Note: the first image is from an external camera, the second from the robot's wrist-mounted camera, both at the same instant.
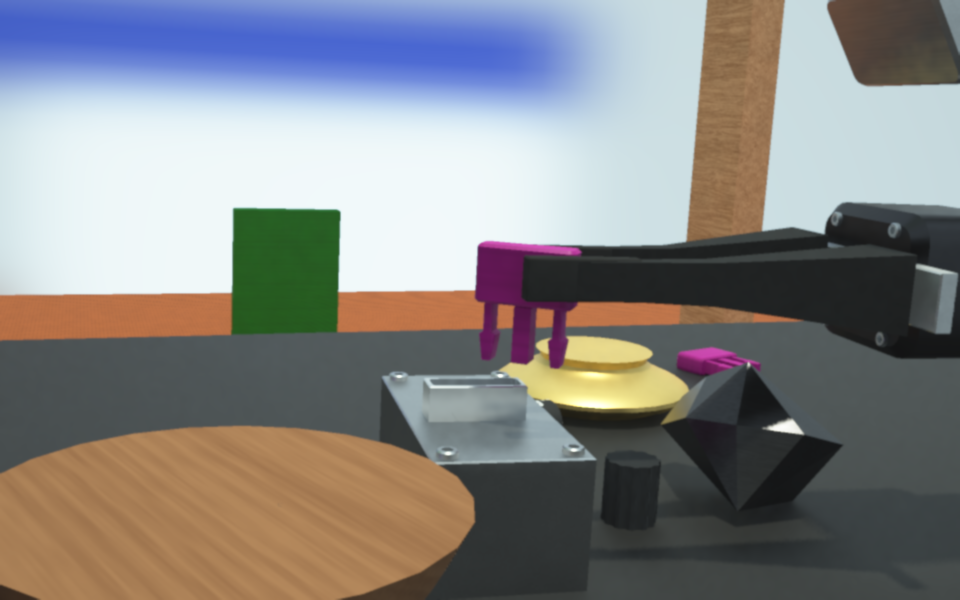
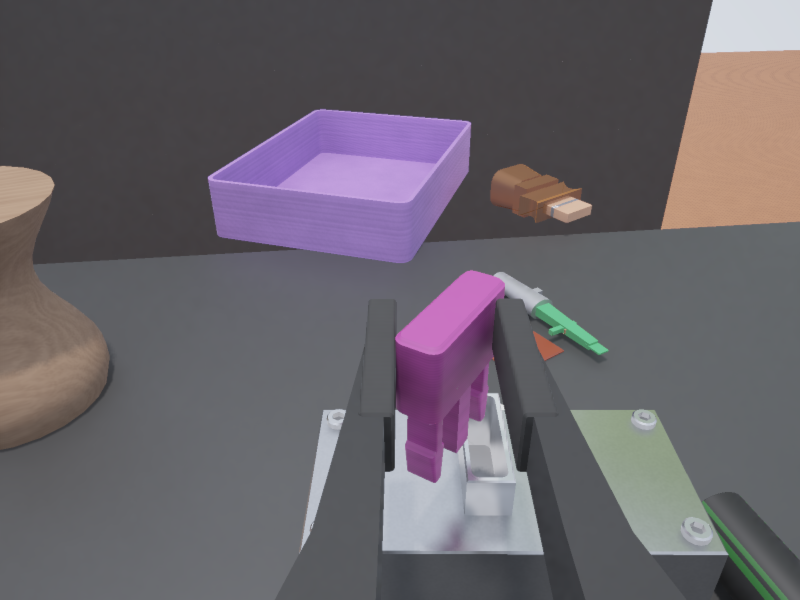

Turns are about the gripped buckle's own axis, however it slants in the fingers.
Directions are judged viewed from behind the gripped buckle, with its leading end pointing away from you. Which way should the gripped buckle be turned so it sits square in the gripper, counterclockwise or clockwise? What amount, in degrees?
31° counterclockwise
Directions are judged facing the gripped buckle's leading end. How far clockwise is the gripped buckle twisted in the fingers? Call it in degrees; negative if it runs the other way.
-31
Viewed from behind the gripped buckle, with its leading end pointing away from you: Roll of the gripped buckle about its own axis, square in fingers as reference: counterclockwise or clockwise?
clockwise
